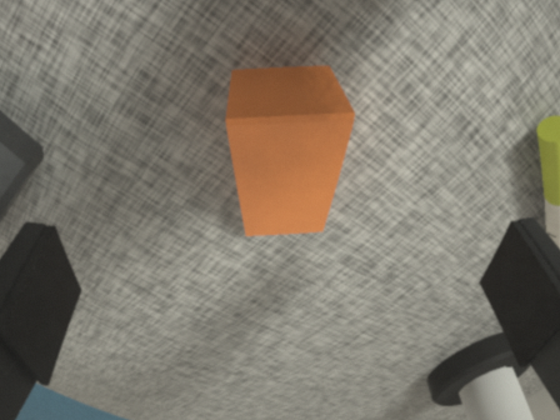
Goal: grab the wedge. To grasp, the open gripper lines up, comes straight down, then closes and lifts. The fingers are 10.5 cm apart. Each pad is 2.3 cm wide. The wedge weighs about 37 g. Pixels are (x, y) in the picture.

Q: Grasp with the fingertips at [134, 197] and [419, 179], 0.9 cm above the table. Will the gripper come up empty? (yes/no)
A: no
